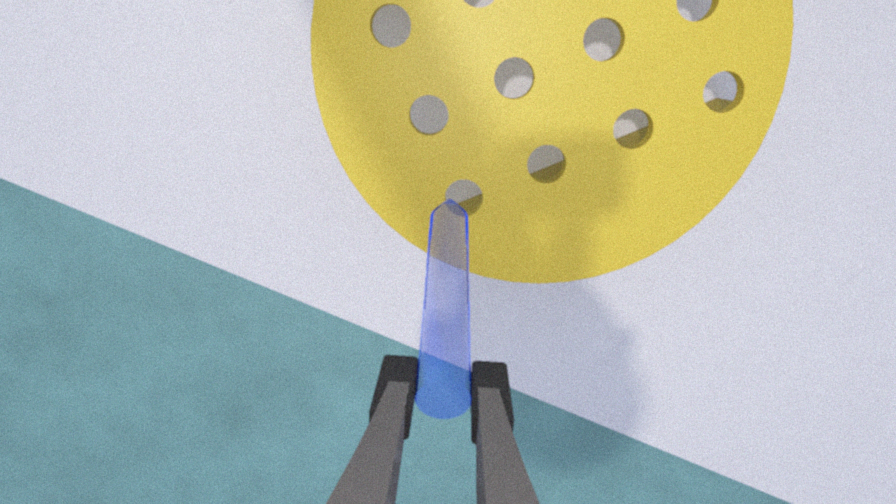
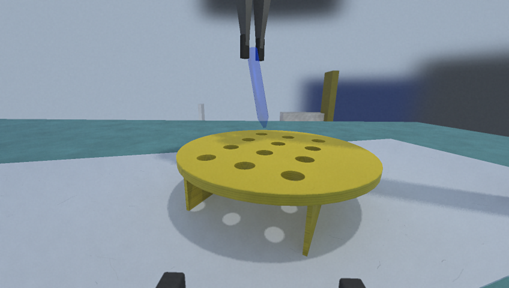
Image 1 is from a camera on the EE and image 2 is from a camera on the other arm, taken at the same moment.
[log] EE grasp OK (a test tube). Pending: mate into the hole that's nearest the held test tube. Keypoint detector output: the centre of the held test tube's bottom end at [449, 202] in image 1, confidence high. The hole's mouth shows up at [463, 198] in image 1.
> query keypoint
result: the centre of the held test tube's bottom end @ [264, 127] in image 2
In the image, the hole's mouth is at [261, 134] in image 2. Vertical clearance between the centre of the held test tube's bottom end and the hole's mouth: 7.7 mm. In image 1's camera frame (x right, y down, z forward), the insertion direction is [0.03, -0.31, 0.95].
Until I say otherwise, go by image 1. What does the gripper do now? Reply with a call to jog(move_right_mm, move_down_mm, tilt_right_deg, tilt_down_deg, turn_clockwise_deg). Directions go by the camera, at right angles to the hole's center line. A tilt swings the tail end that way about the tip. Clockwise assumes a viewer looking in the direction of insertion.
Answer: jog(5.6, -0.1, 0, -16, 0)
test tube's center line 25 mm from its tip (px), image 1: [448, 237]
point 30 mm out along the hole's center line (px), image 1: [463, 217]
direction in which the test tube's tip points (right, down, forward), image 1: [0.02, -0.56, 0.83]
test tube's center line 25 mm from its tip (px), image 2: [261, 108]
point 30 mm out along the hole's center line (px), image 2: [262, 110]
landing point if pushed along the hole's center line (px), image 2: [264, 133]
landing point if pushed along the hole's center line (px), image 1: [450, 198]
